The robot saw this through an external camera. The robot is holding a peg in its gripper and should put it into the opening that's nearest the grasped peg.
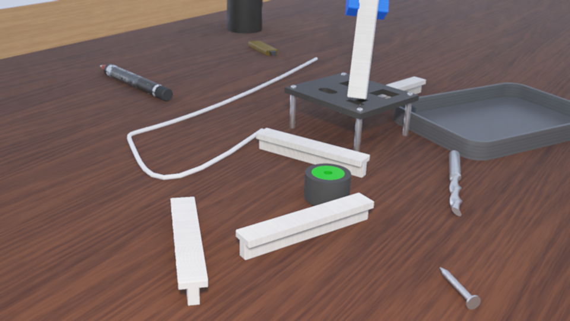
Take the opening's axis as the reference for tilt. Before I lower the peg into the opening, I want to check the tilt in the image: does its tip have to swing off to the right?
Yes

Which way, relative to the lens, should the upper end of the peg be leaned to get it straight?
Toward the lens
